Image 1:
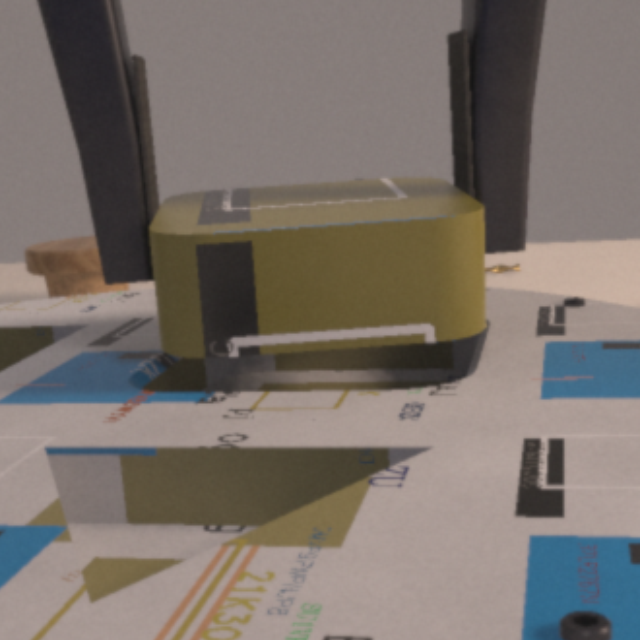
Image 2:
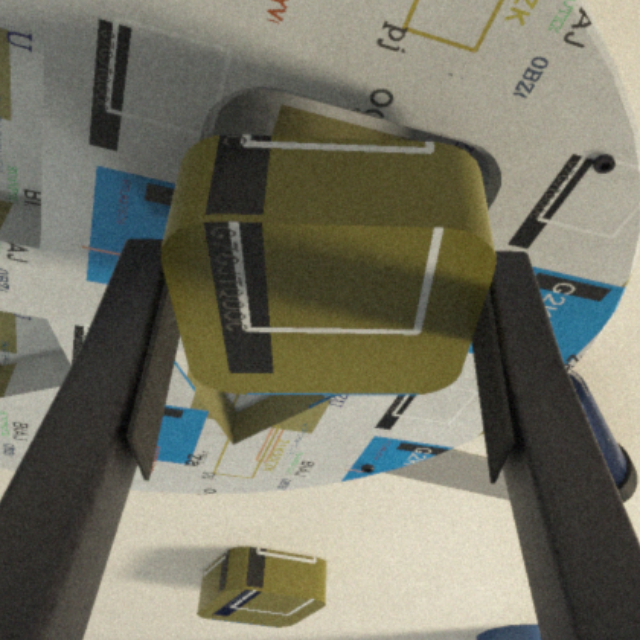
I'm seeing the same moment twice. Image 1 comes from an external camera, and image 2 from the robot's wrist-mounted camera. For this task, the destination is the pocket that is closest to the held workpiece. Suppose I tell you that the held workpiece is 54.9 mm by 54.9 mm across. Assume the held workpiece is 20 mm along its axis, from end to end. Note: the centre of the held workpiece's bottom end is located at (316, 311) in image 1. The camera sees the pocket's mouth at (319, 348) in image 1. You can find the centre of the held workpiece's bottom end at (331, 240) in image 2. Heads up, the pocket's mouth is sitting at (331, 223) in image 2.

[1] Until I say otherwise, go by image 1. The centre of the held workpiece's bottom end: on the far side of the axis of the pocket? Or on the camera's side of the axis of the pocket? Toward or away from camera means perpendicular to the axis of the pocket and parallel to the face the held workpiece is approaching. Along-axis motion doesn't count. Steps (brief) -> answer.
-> Image 1: leading end at (316, 311), pocket at (319, 348)
Image 2: leading end at (331, 240), pocket at (331, 223)
Let g be the gap along the axis, d the offset away from image 1's camera, and s the offset to the right in image 1
s ≈ 0.0 mm
In image 1 it looks 6.8 mm out along the axis: 0.98 g + 0.22 d = 6.8
In image 2 it looks 3.4 mm out along the axis: 0.72 g - 0.69 d + 0.03 s = 3.4
Solving: g = 6.5 mm, d = 1.9 mm
Answer: far side
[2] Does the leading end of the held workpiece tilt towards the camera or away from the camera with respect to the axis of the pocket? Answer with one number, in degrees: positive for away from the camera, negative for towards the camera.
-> 2
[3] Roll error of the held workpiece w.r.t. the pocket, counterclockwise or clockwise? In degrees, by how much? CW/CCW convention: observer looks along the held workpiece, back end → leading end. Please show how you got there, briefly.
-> Across its leading end, its midline runs from (167, 321) to (465, 300)
Matched to the pocket, that would run from (175, 312) to (467, 309)
So it's rolled about 16° counterclockwise
Answer: 16 degrees counterclockwise
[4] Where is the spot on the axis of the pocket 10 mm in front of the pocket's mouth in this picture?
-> (315, 294)
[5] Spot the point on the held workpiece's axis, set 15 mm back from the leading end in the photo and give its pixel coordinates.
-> (312, 230)
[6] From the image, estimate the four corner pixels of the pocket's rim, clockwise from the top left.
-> (121, 390), (218, 320), (483, 313), (458, 386)
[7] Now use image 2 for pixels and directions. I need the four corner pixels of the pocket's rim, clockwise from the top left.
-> (224, 82), (509, 161), (405, 321), (178, 277)
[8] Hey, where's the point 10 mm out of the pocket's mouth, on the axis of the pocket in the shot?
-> (330, 259)
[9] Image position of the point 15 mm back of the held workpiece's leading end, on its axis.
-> (329, 301)
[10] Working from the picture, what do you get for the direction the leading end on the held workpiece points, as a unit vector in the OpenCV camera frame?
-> [-0.03, -0.75, 0.66]
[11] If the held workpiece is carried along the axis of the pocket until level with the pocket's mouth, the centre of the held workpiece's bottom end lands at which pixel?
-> (331, 217)
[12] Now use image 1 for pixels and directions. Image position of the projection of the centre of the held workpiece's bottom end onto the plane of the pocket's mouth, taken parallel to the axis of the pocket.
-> (319, 345)
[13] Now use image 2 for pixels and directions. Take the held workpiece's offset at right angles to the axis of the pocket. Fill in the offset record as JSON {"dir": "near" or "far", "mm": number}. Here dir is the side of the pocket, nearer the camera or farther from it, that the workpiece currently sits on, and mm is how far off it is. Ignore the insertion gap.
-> {"dir": "near", "mm": 2.0}
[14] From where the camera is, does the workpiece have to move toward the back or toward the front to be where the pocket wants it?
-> back
